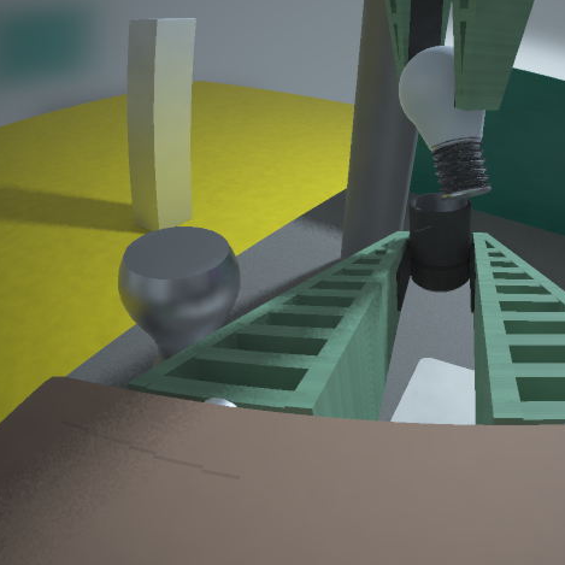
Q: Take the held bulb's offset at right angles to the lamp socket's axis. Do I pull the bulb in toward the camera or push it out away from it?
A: Push it out away from the camera, 3.0 mm.

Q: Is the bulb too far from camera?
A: No

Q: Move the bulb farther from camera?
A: Yes

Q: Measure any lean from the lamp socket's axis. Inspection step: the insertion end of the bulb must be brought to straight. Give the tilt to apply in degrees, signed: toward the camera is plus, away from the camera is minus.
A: -25°

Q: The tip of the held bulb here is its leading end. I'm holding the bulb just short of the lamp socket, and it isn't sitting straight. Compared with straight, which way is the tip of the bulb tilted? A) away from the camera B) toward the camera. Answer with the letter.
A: B

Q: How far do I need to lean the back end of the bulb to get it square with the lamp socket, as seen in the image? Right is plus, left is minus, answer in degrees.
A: 12°

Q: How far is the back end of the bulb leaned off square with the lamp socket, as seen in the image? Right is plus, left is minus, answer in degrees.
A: -12°

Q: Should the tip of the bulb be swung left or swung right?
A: It should be swung left.

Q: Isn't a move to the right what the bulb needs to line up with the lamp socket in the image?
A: No
